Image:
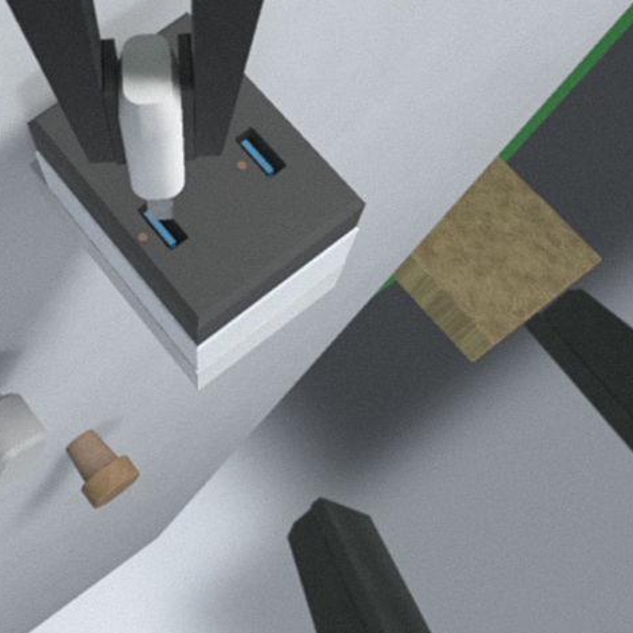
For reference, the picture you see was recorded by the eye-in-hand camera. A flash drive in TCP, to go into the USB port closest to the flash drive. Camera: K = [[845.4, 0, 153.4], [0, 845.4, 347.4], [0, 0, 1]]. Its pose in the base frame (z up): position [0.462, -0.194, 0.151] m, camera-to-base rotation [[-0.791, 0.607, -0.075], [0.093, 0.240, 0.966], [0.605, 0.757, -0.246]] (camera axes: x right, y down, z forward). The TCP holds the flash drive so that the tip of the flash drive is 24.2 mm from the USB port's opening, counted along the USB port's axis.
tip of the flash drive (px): (160, 191)
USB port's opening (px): (162, 223)
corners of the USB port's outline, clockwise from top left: (135, 209), (154, 196), (189, 237), (170, 251)
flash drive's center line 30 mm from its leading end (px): (150, 105)
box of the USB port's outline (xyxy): [135, 196, 189, 251]
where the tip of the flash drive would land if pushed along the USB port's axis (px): (165, 240)

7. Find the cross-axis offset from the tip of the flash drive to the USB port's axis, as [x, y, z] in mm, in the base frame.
[-1.9, 0.1, -3.6]

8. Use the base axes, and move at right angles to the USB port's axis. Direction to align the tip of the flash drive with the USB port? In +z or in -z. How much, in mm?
-z, 3.6 mm

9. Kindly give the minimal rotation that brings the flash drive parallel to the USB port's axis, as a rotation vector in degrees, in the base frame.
[0, 0, 0]

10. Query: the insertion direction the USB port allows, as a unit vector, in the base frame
[0.05, 1.00, 0.00]

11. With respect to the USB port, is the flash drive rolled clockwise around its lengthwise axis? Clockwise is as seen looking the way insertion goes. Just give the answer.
yes

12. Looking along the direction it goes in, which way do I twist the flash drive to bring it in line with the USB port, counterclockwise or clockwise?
Twist it 35° counterclockwise.

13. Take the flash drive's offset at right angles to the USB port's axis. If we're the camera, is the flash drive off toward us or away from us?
toward us
